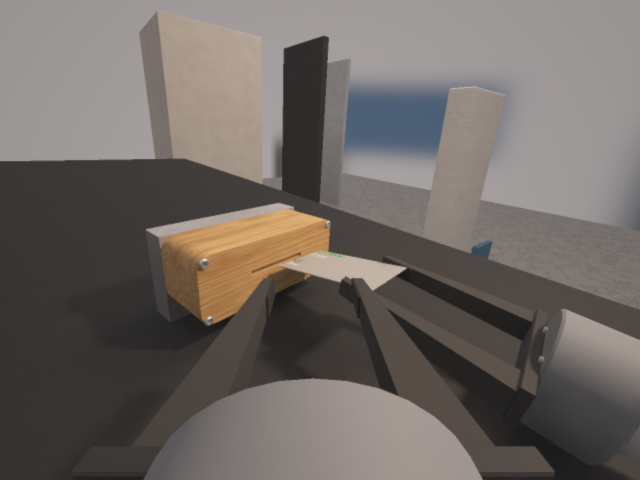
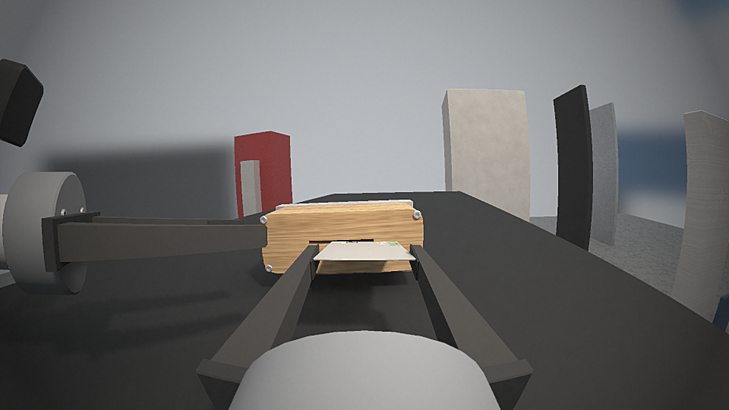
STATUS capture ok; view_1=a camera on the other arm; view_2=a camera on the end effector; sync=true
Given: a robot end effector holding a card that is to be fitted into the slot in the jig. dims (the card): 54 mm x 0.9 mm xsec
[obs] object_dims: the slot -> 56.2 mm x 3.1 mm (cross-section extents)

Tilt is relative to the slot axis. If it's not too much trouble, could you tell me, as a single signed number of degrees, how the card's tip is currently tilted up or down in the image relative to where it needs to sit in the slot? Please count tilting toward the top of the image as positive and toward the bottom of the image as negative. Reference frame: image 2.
-8°
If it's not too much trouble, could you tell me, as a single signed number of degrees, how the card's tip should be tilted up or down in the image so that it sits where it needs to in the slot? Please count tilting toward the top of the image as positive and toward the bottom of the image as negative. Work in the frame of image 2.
+8°
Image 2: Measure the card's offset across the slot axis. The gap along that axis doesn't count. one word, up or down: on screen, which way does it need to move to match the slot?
down
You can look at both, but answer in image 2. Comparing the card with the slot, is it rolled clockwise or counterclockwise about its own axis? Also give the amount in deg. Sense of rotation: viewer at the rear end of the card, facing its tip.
2 deg clockwise
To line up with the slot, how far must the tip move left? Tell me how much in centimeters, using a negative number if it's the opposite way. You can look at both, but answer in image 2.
2.0
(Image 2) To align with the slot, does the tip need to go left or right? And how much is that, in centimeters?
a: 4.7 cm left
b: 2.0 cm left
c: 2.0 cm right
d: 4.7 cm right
b
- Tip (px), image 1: (301, 257)
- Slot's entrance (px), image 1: (278, 262)
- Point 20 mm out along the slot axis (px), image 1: (295, 270)
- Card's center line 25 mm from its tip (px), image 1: (322, 262)
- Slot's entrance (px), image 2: (340, 242)
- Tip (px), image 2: (364, 242)
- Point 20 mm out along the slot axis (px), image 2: (338, 248)
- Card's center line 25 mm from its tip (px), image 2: (364, 245)
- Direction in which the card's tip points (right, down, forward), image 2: [0.00, 0.03, 1.00]
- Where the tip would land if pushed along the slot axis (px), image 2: (364, 240)
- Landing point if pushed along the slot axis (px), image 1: (294, 255)
